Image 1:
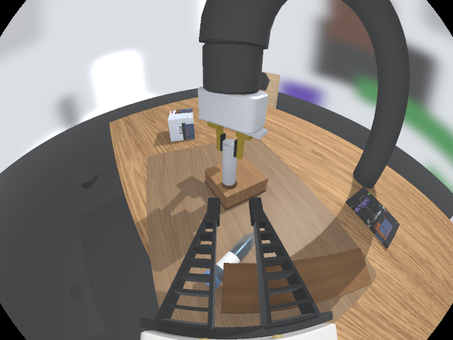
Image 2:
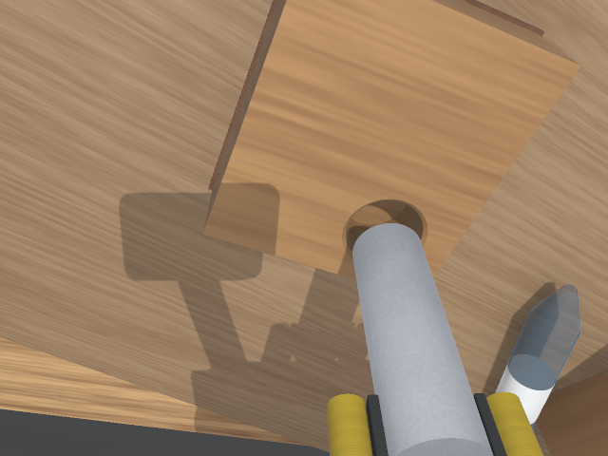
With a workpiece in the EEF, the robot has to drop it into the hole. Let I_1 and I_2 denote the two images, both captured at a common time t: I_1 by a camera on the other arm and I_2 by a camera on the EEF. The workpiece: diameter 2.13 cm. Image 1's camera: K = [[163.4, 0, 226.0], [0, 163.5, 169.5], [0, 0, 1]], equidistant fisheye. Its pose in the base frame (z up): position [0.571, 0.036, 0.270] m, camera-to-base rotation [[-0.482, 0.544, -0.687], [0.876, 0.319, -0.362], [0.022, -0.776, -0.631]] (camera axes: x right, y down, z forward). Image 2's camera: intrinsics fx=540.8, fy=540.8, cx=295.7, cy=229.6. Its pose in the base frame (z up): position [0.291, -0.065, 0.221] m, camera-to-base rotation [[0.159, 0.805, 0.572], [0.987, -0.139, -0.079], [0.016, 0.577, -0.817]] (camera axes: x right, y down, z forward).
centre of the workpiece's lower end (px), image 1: (228, 181)
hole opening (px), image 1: (229, 183)
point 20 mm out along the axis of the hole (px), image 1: (229, 174)
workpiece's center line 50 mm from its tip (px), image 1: (229, 155)
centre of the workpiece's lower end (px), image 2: (386, 251)
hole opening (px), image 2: (384, 235)
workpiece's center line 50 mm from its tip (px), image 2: (419, 382)
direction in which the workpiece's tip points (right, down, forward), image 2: [-0.01, -0.58, 0.81]
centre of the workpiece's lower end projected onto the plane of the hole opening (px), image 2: (383, 238)
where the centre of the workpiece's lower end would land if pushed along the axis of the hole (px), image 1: (228, 183)
